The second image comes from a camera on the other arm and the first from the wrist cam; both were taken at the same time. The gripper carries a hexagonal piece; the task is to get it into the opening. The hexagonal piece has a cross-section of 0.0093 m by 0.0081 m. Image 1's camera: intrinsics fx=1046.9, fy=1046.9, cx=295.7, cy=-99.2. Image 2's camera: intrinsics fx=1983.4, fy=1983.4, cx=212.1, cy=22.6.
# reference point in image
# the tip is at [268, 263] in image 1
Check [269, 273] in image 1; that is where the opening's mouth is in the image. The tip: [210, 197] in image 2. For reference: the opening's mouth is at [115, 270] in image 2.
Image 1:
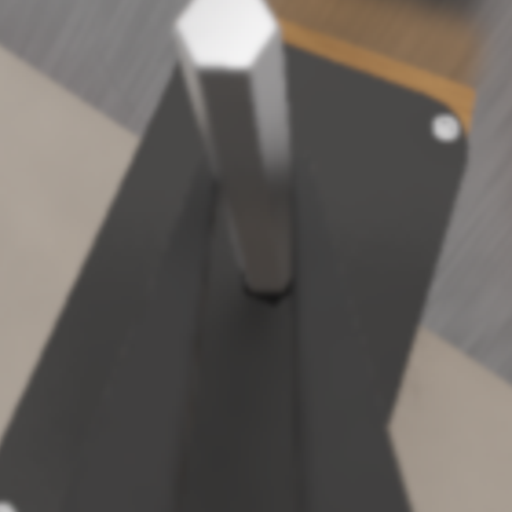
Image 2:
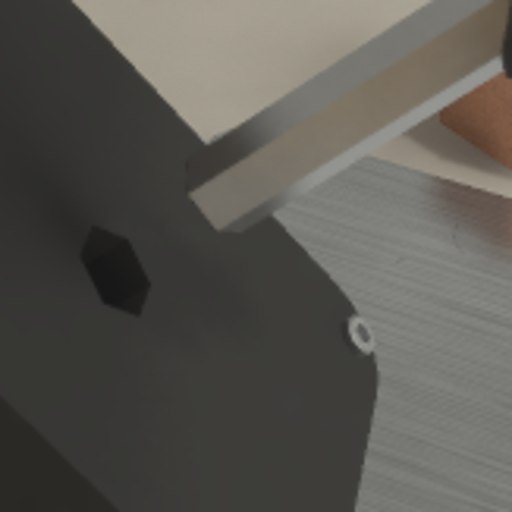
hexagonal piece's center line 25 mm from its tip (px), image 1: [260, 219]
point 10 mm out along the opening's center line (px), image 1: [271, 260]
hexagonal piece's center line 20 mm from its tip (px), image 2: [366, 99]
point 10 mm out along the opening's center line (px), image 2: [186, 229]
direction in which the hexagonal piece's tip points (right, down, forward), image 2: [-0.75, 0.51, 0.42]
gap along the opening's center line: 14.8 mm
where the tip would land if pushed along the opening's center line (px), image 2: [105, 260]
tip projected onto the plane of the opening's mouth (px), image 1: [266, 282]
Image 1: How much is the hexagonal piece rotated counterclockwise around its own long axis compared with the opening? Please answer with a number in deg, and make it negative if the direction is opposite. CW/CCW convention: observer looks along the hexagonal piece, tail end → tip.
19
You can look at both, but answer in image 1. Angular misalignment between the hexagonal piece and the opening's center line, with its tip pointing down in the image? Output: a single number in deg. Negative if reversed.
1
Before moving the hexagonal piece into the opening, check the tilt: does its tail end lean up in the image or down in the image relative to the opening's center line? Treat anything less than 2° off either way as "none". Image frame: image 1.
none
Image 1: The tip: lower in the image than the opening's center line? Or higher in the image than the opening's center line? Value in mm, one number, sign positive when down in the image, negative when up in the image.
1.6
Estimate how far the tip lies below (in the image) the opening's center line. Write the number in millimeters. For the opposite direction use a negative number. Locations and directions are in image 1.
1.6
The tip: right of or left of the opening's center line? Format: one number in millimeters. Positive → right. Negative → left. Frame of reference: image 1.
-0.5
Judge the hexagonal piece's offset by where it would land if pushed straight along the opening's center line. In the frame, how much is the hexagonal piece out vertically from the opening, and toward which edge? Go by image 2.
1.5 mm, toward the top edge
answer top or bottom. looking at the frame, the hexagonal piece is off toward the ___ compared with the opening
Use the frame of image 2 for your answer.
top
